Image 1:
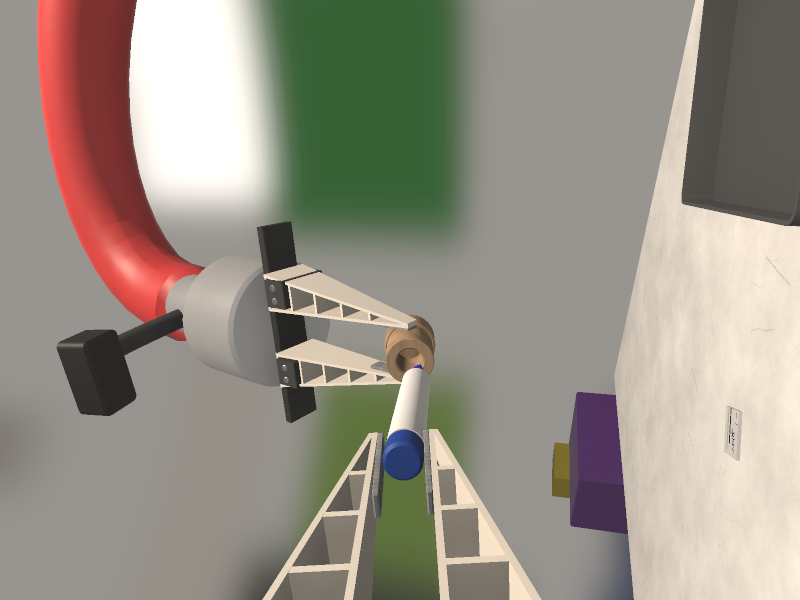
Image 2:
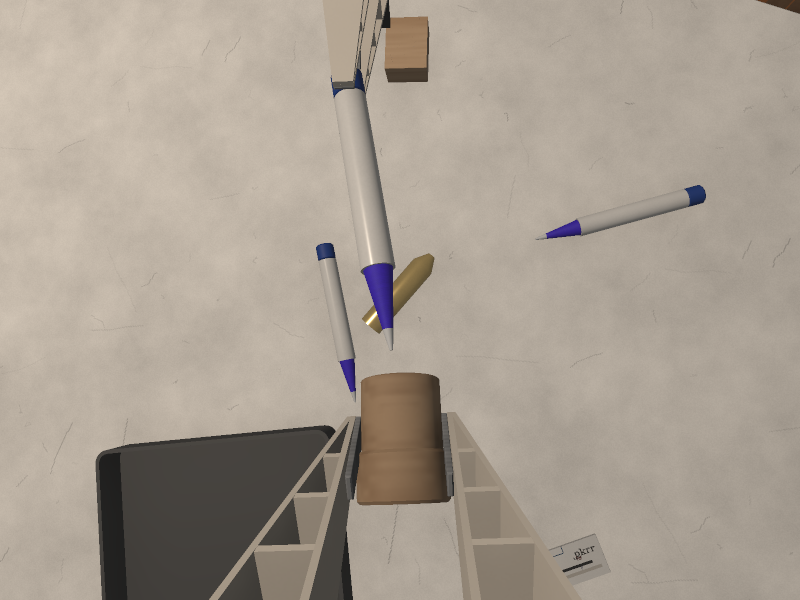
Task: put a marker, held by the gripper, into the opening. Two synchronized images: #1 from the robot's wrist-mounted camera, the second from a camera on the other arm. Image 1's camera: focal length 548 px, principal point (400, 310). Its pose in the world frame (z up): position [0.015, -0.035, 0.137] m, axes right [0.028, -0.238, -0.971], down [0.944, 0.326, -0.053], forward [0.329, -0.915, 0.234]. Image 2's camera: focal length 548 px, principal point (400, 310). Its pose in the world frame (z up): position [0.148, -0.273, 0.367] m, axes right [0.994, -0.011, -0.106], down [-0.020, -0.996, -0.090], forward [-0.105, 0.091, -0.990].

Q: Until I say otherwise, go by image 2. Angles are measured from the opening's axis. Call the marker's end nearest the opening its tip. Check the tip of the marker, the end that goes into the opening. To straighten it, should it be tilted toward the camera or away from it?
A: Toward the camera

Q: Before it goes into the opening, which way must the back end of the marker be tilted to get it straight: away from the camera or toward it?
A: The back end must be tilted 3° away from the camera.

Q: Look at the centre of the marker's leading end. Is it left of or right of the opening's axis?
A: Left

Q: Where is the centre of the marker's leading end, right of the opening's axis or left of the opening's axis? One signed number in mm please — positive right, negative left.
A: -2.5

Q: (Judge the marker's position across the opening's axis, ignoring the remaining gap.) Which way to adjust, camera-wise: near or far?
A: Near.

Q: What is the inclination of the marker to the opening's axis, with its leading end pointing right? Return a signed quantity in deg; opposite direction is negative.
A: 8

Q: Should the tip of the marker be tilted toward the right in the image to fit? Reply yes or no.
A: no

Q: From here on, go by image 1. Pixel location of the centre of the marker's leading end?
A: (419, 364)

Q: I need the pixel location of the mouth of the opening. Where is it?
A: (409, 361)

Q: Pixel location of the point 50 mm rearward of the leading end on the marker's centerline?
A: (413, 397)

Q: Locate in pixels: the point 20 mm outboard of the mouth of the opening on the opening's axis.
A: (409, 377)

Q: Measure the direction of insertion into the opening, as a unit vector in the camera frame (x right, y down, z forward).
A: [0.02, -0.29, 0.96]

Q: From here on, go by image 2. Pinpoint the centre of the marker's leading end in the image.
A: (391, 350)

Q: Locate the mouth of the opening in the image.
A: (400, 380)

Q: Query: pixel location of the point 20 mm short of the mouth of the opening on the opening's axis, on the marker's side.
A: (398, 319)

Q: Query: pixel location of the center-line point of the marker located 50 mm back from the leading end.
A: (368, 212)

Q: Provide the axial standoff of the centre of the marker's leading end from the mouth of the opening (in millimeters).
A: 11.1 mm

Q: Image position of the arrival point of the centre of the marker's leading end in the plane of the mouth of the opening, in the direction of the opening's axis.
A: (392, 383)

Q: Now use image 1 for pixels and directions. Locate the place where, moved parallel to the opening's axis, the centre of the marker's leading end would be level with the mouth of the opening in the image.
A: (418, 355)
